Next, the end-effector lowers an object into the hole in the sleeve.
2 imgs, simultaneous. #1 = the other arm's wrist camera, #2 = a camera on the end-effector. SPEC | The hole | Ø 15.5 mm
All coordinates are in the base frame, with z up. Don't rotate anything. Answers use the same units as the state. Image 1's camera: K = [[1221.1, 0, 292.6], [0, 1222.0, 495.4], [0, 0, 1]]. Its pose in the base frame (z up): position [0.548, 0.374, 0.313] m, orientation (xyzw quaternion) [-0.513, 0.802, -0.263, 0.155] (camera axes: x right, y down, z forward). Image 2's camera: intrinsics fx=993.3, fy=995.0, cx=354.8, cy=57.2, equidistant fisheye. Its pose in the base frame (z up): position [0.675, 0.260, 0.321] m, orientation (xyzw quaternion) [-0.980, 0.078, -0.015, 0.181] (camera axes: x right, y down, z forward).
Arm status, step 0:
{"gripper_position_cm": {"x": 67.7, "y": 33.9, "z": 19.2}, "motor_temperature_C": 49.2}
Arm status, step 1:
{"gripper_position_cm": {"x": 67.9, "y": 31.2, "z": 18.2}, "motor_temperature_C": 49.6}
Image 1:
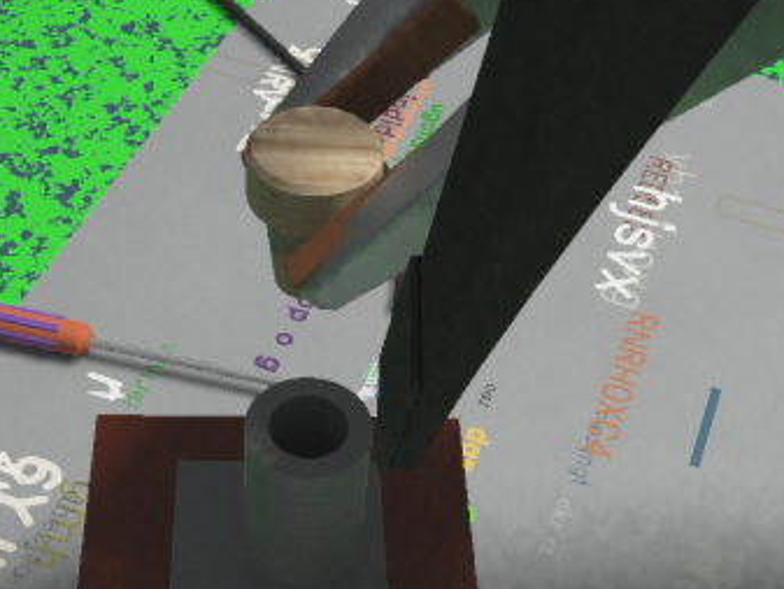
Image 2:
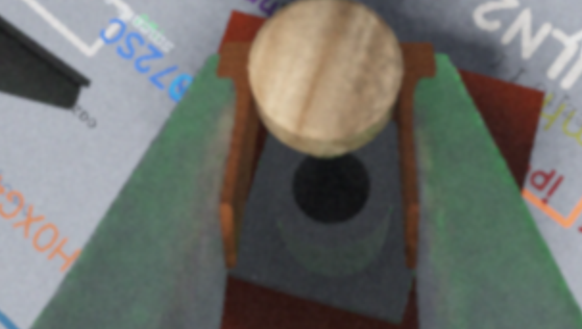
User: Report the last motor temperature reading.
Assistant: 49.6 C
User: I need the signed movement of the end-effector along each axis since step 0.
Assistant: {"x": 0.2, "y": -2.7, "z": -1.0}
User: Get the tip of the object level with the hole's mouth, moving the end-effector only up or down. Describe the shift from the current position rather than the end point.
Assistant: {"x": 0.0, "y": 0.0, "z": -4.0}
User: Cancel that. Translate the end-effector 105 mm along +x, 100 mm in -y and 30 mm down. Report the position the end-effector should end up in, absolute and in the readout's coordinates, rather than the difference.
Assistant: {"x": 78.4, "y": 21.2, "z": 15.2}
